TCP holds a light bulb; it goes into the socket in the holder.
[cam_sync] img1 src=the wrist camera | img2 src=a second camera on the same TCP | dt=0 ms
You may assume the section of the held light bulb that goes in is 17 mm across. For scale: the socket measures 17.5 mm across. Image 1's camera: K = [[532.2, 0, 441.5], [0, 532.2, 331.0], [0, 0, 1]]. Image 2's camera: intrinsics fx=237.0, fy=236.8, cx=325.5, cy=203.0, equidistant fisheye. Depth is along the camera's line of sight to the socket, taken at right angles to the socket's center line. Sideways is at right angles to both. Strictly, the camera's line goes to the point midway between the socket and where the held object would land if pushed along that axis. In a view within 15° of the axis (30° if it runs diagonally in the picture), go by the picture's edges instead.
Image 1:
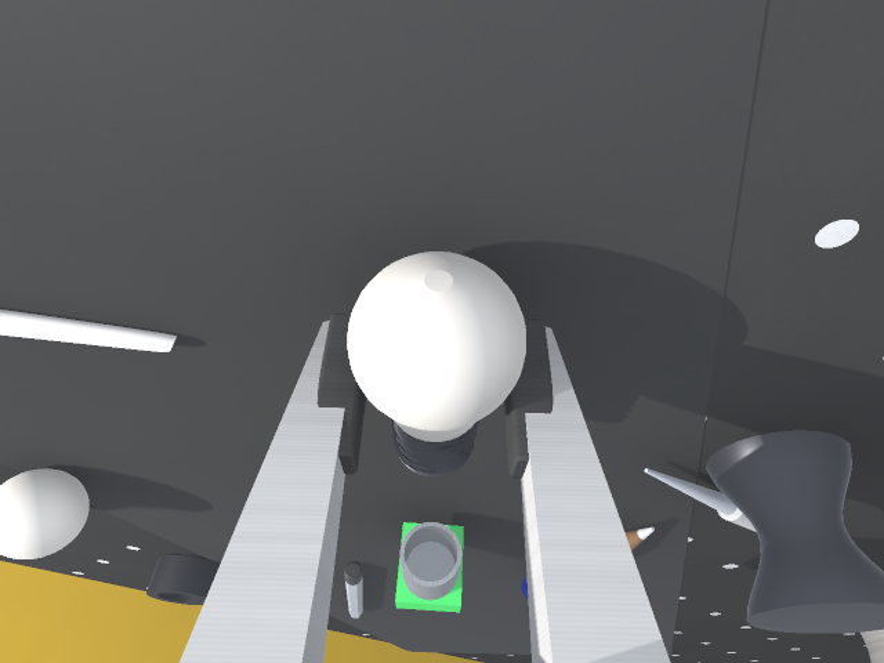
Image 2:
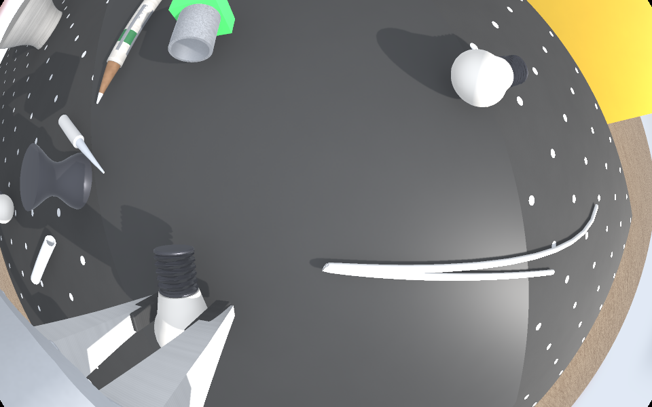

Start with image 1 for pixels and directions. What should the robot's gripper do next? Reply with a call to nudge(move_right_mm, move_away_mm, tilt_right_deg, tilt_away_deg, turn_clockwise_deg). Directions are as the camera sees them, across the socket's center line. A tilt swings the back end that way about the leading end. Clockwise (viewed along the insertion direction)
nudge(-0.1, 0.1, 0, 0, 0)
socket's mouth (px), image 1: (430, 553)
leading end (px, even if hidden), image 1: (434, 441)
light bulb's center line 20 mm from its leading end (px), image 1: (435, 390)
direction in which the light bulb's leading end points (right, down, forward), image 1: [-0.02, 0.61, 0.79]
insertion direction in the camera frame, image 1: [-0.02, 0.62, 0.79]
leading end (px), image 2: (173, 247)
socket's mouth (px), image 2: (190, 50)
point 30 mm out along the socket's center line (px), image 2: (177, 113)
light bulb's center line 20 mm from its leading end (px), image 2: (179, 297)
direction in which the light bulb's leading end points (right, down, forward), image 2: [-0.01, -1.00, -0.01]
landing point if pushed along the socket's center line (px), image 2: (189, 50)
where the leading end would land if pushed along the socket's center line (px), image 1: (431, 553)
